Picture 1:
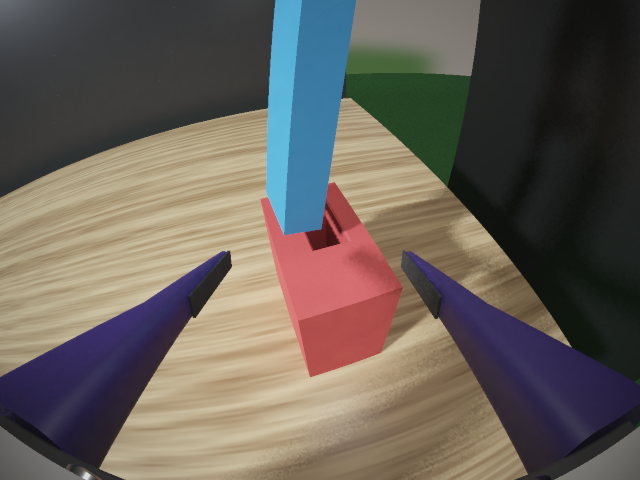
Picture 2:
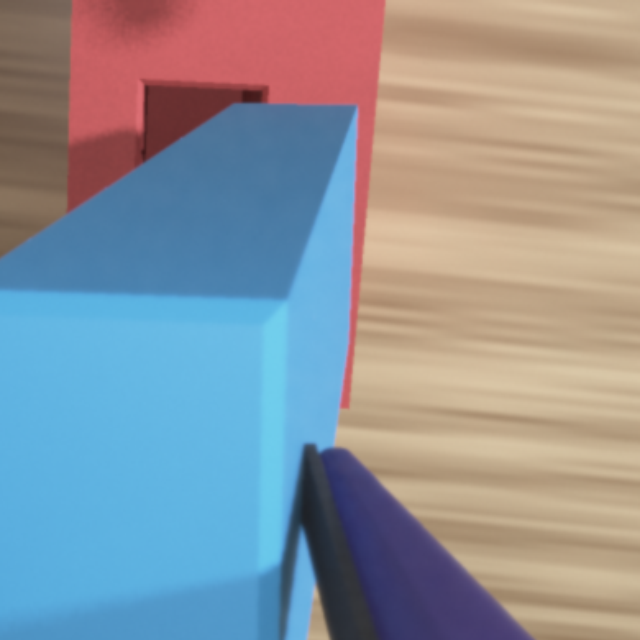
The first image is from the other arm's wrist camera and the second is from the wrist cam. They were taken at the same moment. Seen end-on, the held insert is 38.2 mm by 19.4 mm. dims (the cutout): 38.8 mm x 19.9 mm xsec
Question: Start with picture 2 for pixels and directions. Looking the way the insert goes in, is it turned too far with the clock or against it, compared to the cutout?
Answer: Against it
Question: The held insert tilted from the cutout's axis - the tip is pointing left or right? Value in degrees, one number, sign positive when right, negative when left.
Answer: 9
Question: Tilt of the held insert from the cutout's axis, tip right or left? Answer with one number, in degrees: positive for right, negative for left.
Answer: 9
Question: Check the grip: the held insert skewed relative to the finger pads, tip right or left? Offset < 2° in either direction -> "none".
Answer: right
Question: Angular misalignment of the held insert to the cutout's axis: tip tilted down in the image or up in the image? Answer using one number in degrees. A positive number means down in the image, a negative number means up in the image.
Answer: 0
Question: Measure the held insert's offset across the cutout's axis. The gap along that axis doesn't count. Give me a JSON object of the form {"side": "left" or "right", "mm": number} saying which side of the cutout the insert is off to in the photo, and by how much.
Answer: {"side": "right", "mm": 15}
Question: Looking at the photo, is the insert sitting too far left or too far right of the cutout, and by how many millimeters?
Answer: Too far right, 15 mm
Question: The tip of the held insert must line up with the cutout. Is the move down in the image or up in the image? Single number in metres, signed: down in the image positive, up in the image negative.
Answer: -0.001
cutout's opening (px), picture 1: [319, 221]
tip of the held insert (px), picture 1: [291, 211]
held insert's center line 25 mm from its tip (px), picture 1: [294, 170]
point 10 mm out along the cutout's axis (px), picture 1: [319, 208]
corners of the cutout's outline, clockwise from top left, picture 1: [294, 206], [325, 199], [348, 240], [313, 249]
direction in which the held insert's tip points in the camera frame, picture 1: [-0.11, 0.74, 0.67]
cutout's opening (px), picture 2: [197, 203]
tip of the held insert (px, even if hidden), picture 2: [293, 223]
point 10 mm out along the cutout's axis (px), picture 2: [198, 213]
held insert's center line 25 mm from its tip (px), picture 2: [280, 250]
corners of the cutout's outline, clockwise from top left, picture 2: [143, 85], [262, 90], [248, 317], [134, 311]
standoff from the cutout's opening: 0.012 m
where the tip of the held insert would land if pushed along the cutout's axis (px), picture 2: [287, 211]
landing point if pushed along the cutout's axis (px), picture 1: [293, 227]
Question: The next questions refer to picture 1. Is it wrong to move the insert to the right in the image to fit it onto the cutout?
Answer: No
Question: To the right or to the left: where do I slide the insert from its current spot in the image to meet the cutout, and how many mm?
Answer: To the right, 15 mm
